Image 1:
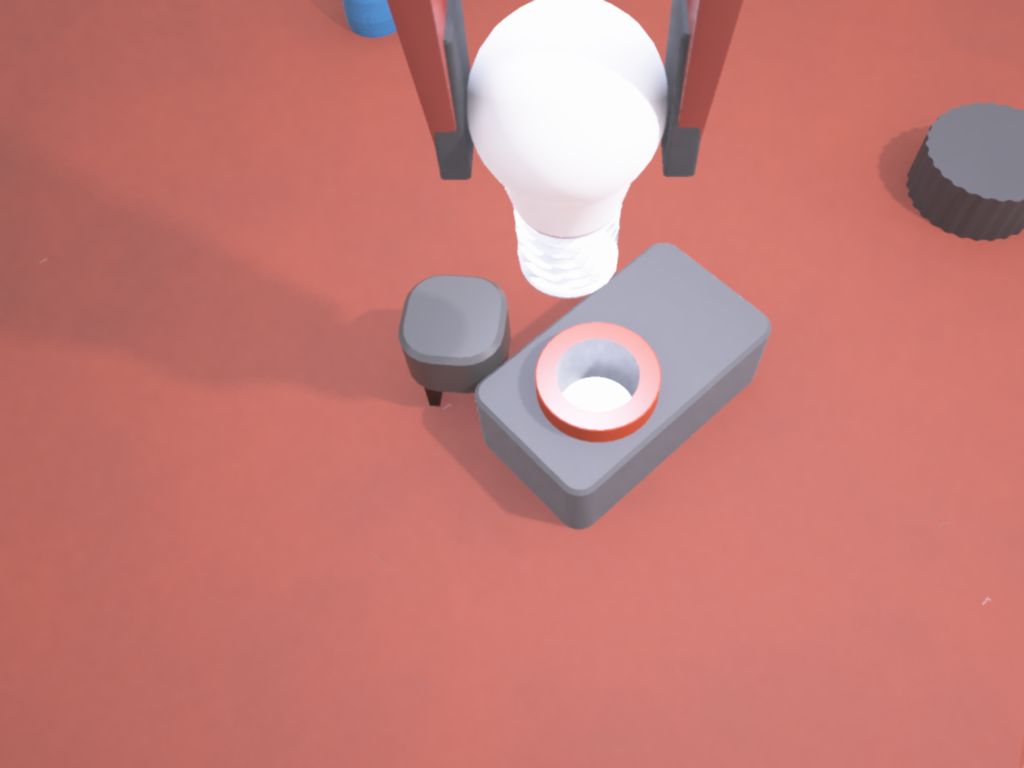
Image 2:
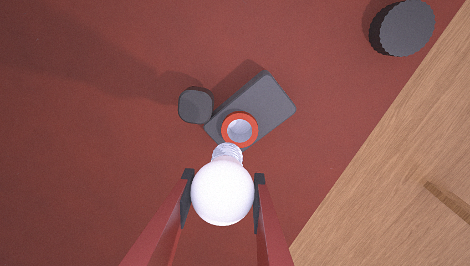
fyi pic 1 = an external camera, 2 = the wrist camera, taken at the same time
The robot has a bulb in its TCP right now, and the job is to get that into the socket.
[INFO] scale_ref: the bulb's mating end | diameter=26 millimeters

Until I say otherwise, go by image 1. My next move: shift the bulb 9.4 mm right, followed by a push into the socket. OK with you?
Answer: Yes. It's already straight, so go ahead.
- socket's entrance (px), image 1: [597, 374]
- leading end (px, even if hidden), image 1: [567, 260]
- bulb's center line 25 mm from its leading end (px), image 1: [567, 196]
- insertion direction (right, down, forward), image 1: [0.06, 0.49, 0.87]
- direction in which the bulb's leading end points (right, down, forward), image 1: [0.06, 0.49, 0.87]
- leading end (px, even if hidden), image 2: [227, 155]
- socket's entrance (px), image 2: [239, 131]
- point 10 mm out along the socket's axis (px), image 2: [239, 134]
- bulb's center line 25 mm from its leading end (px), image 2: [225, 170]
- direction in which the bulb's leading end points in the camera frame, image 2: [0.03, -0.36, 0.93]
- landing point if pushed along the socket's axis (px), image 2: [230, 130]
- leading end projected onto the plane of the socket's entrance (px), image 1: [568, 374]
